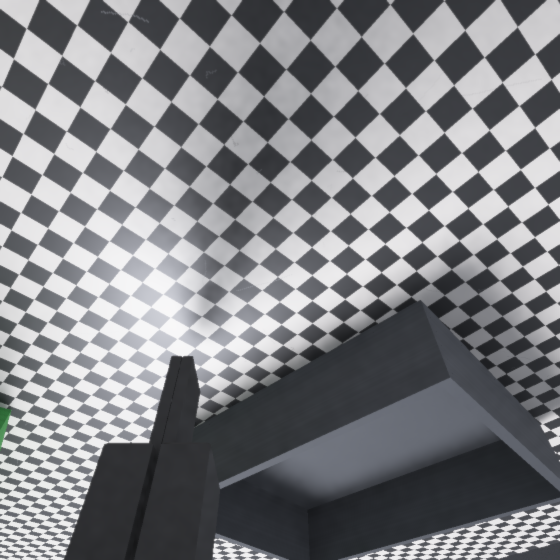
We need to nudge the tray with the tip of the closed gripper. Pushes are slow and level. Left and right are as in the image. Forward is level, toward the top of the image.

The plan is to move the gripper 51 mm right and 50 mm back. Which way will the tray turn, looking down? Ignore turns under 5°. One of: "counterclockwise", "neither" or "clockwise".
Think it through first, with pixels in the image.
The push goes from (186, 373) to (318, 444).
In the image, it goes mostly right.
The center of mass is at (350, 454). Projected to the push's height, it's at (351, 464).
The push's line passes through the center of mass.
Pushing right, through the center of mass, slides it with almost no turn.
Answer: neither

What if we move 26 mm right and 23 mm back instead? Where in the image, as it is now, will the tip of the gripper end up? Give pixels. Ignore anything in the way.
(259, 408)

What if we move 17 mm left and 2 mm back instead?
(142, 376)

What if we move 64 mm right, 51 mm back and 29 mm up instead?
(357, 516)

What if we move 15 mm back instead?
(192, 397)

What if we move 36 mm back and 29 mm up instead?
(187, 499)

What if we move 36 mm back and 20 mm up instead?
(191, 473)
